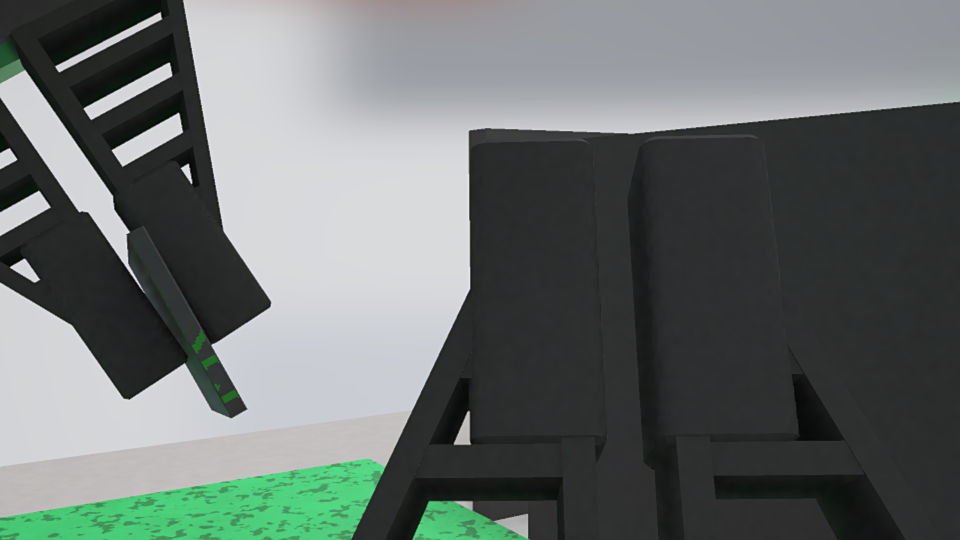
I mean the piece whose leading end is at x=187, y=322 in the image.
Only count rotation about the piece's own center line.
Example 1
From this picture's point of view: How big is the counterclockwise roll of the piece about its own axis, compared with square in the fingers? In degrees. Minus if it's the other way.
-5
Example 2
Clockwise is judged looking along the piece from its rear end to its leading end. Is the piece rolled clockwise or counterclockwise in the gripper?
counterclockwise
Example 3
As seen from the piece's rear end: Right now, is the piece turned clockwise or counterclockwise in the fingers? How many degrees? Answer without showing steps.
counterclockwise, 5 degrees
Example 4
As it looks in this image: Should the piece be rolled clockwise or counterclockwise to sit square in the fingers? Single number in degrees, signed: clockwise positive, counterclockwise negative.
-5
